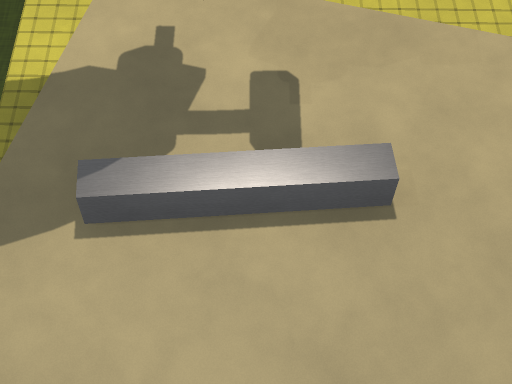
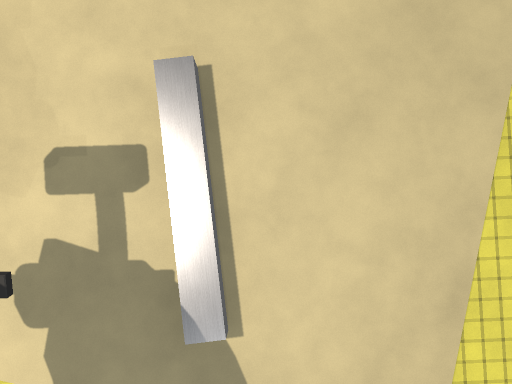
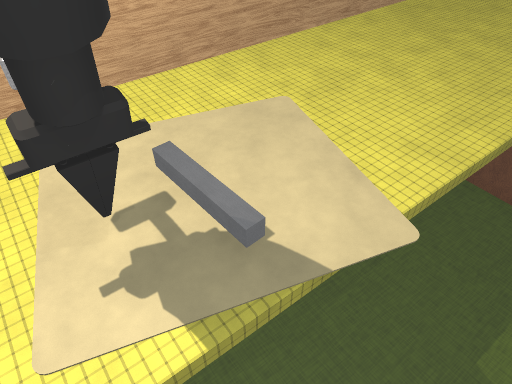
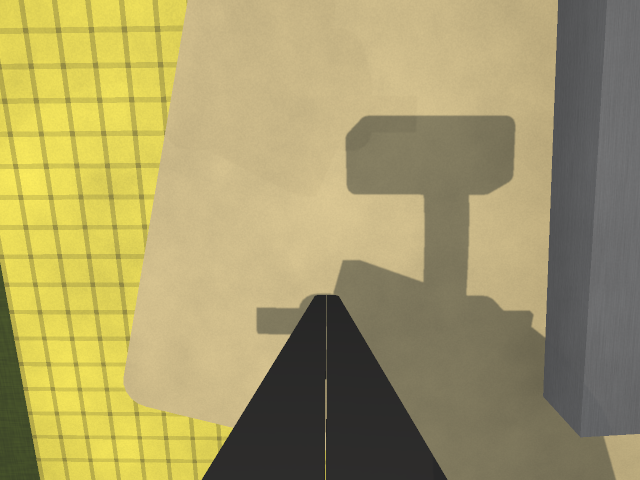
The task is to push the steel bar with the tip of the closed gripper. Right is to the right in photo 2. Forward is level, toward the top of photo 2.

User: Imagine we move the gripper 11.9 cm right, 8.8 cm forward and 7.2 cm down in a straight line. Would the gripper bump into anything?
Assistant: Yes
